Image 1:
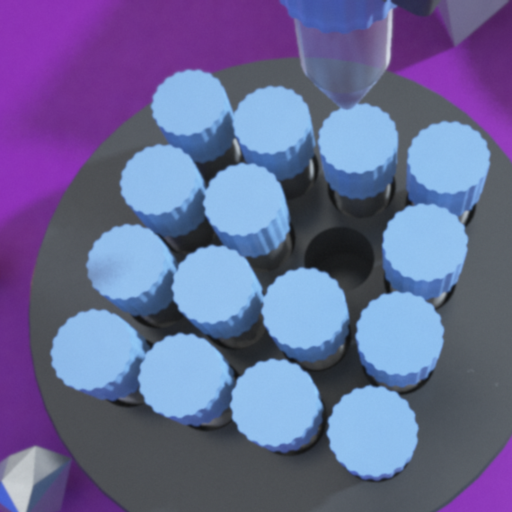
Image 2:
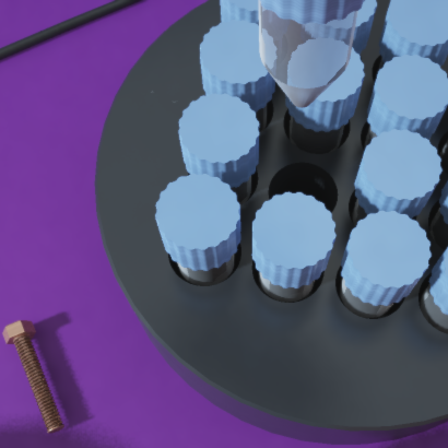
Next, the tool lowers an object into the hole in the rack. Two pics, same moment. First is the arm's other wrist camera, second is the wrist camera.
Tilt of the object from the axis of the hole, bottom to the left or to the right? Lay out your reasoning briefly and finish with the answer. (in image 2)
Bottom at (301, 99)
20 mm back along its center line: (306, 26)
If it were straight, that would be at (310, 27)
The difference has a component of 3.8 px to the left
At about 6.09 px/mm, that's 3.8 / 6.09 = 0.6 mm
Its top leans asin(0.6 / 20) = 2° that way, so its bottom points to the right
Final answer: Right
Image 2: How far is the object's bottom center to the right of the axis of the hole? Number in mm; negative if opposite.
-3.4
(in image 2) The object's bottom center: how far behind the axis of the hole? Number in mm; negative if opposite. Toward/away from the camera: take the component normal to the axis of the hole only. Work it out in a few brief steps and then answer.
Image 2: bottom at (301, 99), hole at (303, 193)
Image 1: bottom at (347, 100), hole at (339, 259)
Let g be the gap along the axis, d the offset away from image 2's camera, and s the offset to the right in image 2
s ≈ -3.4 mm
In image 2 it looks 17.7 mm out along the axis: 0.46 g + 0.89 d + 0.02 s = 17.7
In image 1 it looks 30.0 mm out along the axis: 0.37 g - 0.85 d + 0.37 s = 30.0
Solving: g = 59.6 mm, d = -10.8 mm
Final answer: -10.8
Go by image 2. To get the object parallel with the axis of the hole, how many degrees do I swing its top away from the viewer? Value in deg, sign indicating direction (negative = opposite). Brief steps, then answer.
If it were straight, the object would be seen about 35° from end-on
It's seen about 35° from end-on
Its top leans 35 - 35 = 0°
Final answer: 0
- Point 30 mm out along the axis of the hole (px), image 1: (330, 212)
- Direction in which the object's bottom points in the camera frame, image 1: [0.07, 0.26, 0.96]
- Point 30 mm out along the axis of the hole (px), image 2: (312, 136)
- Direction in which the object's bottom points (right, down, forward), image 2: [-0.05, 0.32, 0.94]
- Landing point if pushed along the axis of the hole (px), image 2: (286, 225)
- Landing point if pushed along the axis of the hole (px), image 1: (359, 226)
